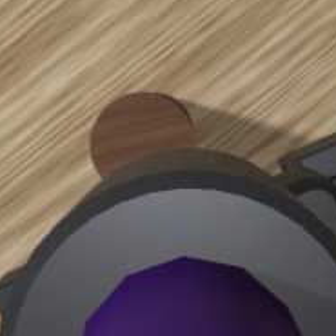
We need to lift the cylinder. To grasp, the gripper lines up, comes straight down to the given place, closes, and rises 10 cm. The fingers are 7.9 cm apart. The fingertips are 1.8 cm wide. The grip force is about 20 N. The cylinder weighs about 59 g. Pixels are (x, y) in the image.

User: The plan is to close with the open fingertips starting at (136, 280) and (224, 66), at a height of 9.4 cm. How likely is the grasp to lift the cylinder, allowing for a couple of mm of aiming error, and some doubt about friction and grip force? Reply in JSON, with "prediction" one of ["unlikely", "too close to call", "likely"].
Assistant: {"prediction": "too close to call"}
